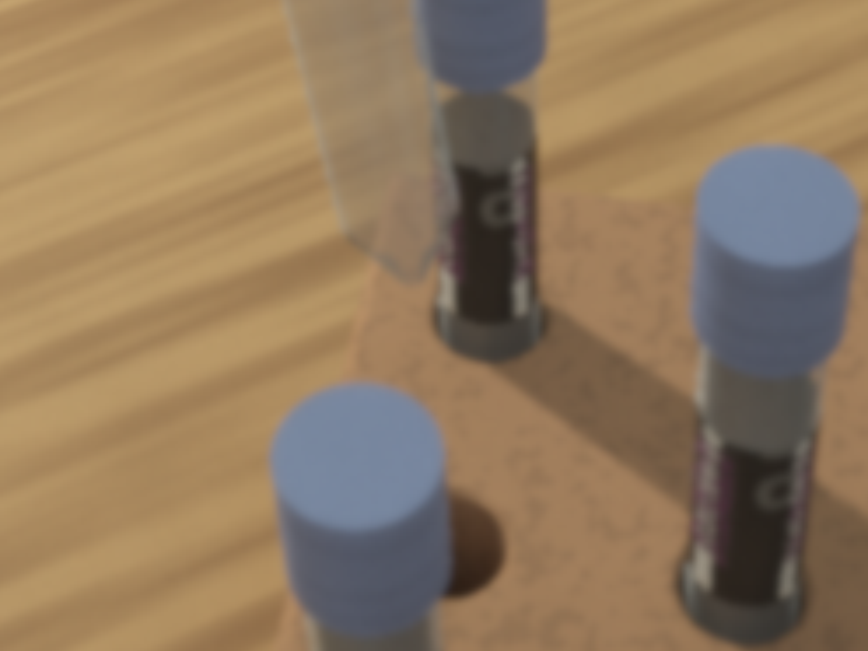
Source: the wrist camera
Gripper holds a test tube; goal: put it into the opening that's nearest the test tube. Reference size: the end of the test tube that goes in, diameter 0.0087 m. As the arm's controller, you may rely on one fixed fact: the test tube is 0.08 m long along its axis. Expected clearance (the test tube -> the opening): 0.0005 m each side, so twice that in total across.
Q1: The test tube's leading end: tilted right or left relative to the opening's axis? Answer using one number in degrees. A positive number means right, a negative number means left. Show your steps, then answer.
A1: Leading end at (412, 274)
20 mm back along its center line: (371, 93)
If it were straight, that would be at (399, 86)
The difference has a component of 28.1 px left
At about 14.62 px/mm, that's 28.1 / 14.62 = 1.9 mm
Its upper end leans asin(1.9 / 20) = 5° that way, so its leading end points right
Final answer: 5
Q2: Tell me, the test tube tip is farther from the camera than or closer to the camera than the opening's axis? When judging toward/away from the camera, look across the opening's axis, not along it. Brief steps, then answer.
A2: Leading end at (412, 274), opening at (446, 543)
Gap along the axis ≈ 26.7 mm
Pushed straight in, it lands at (427, 484)
Its miss has a component of 59.5 px farther from the camera
Scale that way ≈ 10.64 px/mm
Offset = 59.5 / 10.64 = 5.6 mm
Final answer: farther
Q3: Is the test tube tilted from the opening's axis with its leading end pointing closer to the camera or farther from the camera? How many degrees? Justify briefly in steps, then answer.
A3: Leading end at (412, 274)
20 mm back along its center line: (371, 93)
If it were straight, that would be at (399, 86)
The difference has a component of 4.9 px closer to the camera
At about 10.51 px/mm, that's 4.9 / 10.51 = 0.5 mm
Its upper end leans asin(0.5 / 20) = 1° that way, so its leading end points farther from the camera
Final answer: 1° farther
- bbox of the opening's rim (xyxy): [386, 491, 507, 596]
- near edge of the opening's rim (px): (450, 596)
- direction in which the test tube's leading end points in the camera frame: [0.18, 0.73, 0.66]
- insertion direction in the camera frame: [0.08, 0.75, 0.65]
